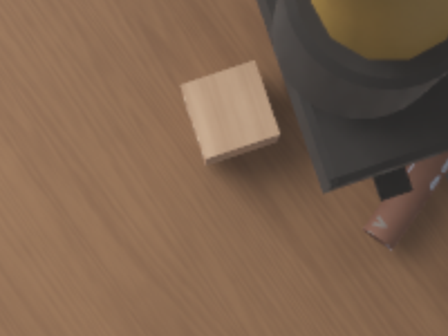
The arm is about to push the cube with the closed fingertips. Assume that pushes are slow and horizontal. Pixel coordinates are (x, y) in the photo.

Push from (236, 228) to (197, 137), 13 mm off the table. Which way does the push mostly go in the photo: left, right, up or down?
up

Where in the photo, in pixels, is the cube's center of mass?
(229, 114)

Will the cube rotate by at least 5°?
Yes
